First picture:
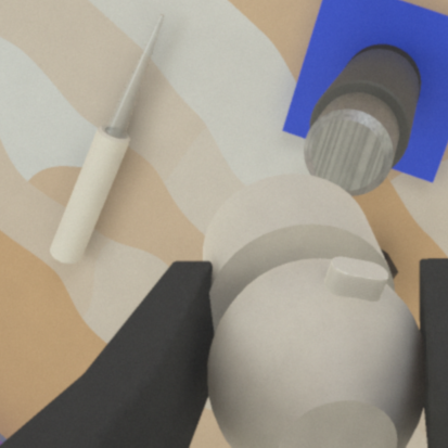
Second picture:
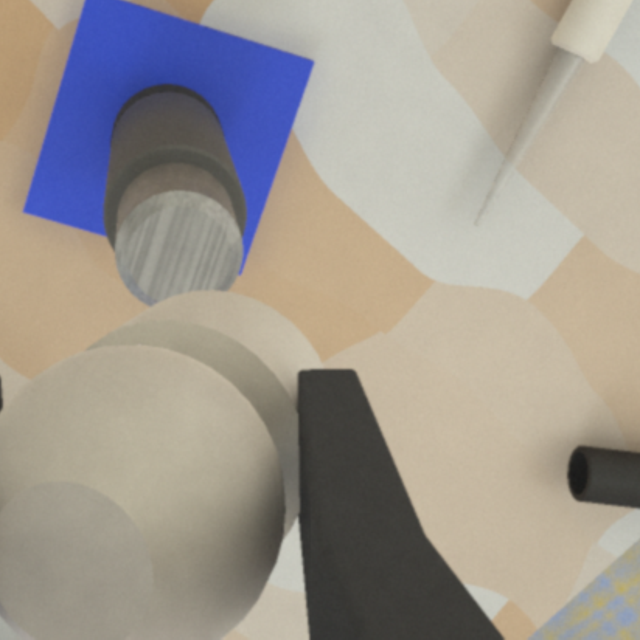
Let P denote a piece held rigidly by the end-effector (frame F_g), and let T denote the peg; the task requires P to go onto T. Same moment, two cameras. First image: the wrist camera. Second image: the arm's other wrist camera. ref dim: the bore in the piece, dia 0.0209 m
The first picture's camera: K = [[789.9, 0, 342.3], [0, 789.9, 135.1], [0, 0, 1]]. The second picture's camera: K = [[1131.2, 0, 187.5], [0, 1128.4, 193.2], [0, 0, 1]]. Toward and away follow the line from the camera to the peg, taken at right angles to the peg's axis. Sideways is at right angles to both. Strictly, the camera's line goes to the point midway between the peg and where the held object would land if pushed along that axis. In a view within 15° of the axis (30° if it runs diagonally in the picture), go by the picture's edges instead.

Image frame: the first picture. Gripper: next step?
Swing the piece's tail end 20° left, pivoting on its leading end. Move the piece 1.9 mm right and 1.0 mm toward the camera. Then guide it straight on.

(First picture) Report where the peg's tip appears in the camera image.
(347, 155)

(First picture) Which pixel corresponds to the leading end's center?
(287, 249)

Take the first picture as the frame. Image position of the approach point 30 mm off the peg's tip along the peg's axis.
(325, 200)

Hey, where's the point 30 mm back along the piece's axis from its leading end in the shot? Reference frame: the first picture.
(320, 379)

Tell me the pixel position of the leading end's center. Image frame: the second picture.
(215, 407)

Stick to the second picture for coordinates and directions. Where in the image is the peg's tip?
(179, 256)

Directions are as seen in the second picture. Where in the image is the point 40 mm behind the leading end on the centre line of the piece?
(74, 561)

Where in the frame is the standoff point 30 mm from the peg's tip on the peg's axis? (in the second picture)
(187, 329)

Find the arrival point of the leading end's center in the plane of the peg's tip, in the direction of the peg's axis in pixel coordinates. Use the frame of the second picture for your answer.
(193, 256)

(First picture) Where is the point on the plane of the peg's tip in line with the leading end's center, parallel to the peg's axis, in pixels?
(337, 155)

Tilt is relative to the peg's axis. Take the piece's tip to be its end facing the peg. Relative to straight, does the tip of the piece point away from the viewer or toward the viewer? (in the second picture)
away

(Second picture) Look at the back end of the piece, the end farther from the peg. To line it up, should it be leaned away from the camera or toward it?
Away

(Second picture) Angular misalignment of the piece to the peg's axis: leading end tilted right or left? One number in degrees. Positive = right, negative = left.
17

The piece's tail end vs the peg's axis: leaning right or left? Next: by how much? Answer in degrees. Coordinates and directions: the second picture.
Left, 17°
